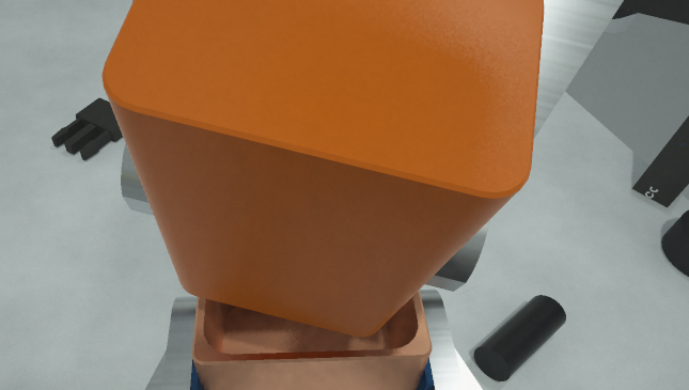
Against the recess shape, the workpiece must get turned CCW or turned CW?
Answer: CCW
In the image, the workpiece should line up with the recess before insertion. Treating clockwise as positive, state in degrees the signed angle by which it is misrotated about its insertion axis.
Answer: +15°
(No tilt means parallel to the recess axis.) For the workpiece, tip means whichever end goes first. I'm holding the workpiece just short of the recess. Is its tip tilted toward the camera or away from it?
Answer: Away from the camera.
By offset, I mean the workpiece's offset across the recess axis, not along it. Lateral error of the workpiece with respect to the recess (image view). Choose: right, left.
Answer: Left
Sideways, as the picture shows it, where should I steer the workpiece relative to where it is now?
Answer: Further right
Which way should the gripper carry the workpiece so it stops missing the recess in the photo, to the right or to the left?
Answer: It should carry it to the right.
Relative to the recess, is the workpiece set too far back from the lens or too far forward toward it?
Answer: Too far forward toward the lens, 1 mm.
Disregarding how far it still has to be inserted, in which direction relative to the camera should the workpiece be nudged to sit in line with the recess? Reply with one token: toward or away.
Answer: away
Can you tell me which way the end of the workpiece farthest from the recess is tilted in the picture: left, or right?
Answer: Right
